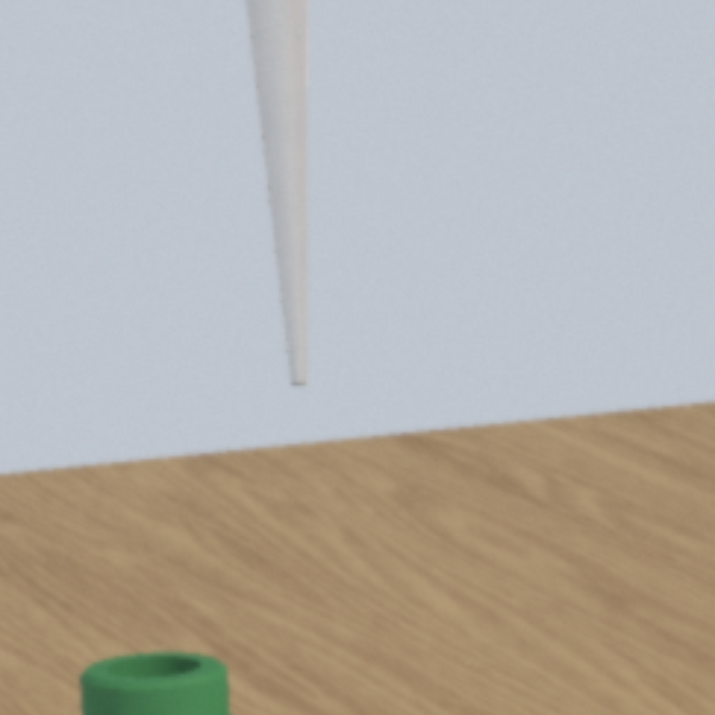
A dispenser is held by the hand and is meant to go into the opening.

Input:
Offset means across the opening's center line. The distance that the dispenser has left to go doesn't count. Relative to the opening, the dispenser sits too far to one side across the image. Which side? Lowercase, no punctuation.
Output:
right
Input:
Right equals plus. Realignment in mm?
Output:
-10 mm
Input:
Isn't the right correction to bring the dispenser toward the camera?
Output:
Yes
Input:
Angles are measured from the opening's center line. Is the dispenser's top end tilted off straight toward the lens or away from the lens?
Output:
Toward the lens, 4 degrees.
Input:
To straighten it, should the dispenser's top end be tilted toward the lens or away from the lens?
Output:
Away from the lens, 4 degrees.
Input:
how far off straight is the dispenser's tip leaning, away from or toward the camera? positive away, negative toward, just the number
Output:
+4°
